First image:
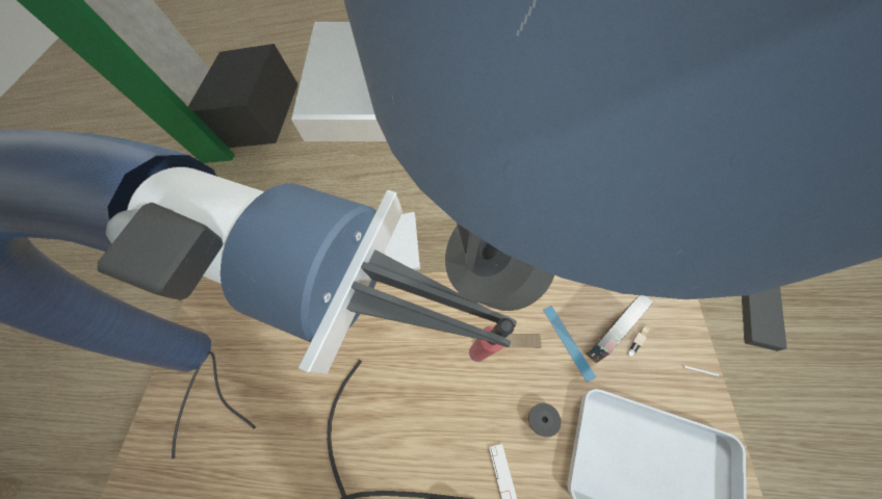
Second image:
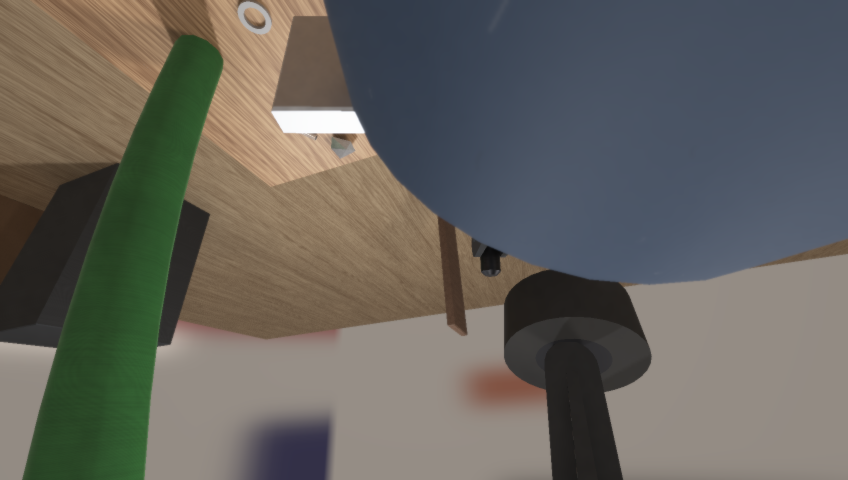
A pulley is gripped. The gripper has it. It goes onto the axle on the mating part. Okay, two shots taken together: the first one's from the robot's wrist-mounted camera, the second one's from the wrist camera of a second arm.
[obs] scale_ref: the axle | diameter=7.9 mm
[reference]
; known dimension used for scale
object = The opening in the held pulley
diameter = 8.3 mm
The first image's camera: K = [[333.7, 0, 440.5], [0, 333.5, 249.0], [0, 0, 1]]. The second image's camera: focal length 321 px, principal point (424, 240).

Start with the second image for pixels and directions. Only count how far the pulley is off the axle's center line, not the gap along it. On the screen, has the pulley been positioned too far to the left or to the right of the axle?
It has been positioned too far to the right.
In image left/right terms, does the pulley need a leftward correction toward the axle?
Yes
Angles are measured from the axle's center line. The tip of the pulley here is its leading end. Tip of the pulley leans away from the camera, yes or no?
Yes
